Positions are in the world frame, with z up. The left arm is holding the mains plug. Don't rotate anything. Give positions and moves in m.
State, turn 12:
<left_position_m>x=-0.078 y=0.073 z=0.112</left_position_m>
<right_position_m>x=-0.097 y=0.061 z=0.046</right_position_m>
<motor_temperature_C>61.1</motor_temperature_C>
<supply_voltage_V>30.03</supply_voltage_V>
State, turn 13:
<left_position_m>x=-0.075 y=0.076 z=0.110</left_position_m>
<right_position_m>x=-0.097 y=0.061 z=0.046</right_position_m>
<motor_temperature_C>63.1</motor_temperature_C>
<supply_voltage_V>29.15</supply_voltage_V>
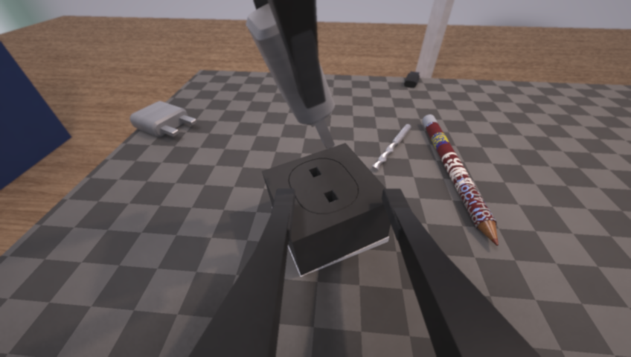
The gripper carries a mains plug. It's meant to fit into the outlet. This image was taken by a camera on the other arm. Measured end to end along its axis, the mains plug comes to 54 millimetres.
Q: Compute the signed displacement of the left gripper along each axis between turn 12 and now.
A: x=0.003 y=0.003 z=-0.002
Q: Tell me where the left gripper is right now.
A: x=-0.075 y=0.076 z=0.110
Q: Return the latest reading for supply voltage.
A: 29.15 V
